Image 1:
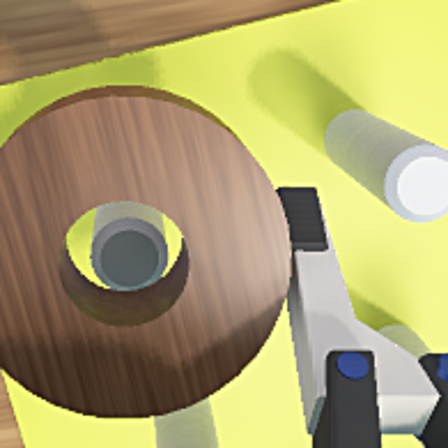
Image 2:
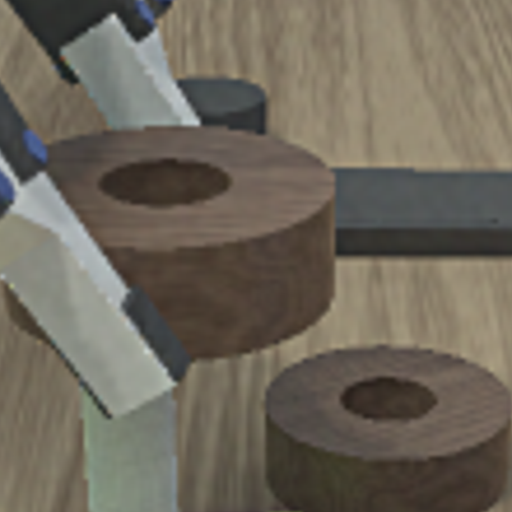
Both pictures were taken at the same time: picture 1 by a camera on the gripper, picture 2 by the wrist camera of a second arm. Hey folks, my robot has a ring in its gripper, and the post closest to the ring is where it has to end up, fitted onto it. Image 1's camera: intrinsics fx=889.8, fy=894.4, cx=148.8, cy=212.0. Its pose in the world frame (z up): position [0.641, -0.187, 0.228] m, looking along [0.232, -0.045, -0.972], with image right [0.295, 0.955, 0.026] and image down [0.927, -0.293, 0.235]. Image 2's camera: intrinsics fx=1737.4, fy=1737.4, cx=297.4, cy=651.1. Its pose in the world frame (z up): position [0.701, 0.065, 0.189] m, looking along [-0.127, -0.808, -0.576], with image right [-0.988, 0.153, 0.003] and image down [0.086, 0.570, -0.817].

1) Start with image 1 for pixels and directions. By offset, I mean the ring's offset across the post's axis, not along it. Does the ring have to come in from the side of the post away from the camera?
No

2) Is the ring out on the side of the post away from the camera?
No
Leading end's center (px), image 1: (124, 235)
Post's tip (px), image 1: (129, 258)
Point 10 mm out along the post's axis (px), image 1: (129, 274)
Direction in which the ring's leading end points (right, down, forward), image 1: [-0.03, -0.23, 0.97]
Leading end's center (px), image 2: (169, 291)
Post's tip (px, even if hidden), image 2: (124, 357)
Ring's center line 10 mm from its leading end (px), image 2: (167, 232)
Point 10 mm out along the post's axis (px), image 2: (121, 301)
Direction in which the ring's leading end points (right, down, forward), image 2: [0.00, 0.82, 0.58]
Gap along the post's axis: 0.0118 m
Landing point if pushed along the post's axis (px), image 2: (172, 358)
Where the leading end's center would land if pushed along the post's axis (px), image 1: (124, 219)
